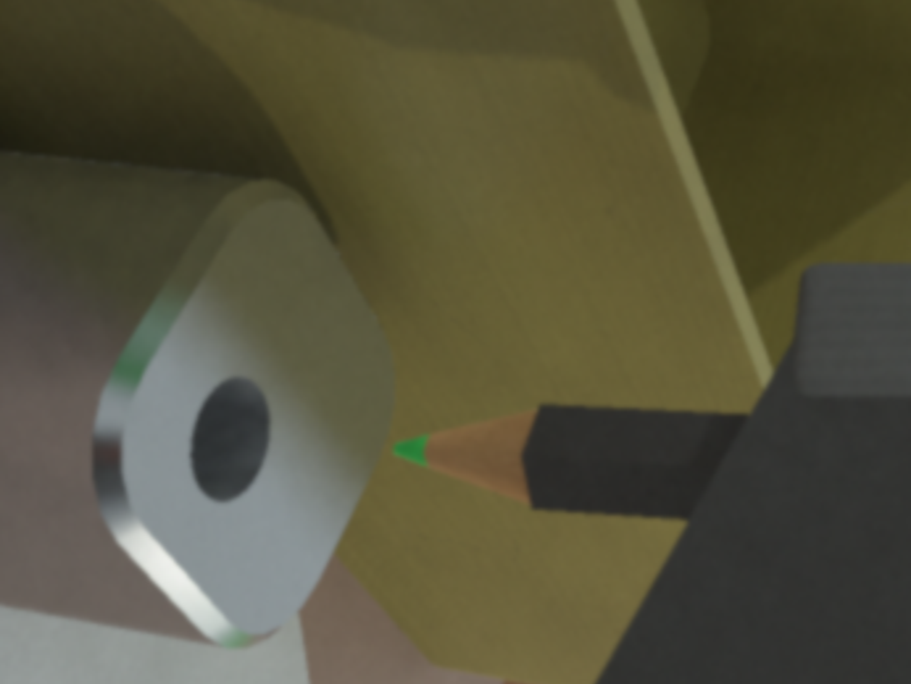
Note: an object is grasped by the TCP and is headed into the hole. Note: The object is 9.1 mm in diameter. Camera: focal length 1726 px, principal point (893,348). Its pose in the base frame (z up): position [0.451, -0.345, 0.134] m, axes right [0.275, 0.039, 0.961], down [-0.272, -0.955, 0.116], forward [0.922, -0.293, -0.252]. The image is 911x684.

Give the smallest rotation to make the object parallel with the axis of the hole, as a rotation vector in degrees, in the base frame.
[5, 1, 0]

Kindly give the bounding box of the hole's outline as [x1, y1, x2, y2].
[190, 376, 270, 502]

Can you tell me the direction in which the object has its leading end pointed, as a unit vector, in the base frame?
[0.01, -0.09, -1.00]

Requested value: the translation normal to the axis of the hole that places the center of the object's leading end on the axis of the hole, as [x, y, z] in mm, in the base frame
[-2.7, -0.1, 0.0]

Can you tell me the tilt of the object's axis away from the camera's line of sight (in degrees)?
57°

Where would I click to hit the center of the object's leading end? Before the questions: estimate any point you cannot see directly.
(396,448)

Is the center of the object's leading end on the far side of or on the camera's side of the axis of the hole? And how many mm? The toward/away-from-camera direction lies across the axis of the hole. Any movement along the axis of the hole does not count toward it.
Far side, 2.5 mm

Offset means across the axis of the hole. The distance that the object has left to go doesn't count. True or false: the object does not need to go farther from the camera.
True

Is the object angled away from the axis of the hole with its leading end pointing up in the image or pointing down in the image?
Down

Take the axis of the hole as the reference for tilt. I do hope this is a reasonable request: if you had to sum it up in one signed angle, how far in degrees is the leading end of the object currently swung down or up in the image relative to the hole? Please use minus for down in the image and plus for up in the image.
-4°

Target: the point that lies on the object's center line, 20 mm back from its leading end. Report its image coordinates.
(632,462)

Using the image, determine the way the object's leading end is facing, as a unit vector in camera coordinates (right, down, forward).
[-0.96, -0.03, 0.29]

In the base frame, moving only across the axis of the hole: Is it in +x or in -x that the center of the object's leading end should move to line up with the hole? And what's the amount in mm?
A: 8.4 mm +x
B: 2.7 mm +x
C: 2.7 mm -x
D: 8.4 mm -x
C

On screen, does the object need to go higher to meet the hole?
No

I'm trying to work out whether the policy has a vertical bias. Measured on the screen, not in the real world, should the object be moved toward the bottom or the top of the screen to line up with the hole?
Bottom

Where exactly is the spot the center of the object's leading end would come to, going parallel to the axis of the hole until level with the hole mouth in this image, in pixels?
(253,427)

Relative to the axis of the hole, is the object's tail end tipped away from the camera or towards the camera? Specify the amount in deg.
Towards, 3°

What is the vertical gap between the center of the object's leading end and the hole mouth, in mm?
12.8 mm

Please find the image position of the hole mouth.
(231,439)
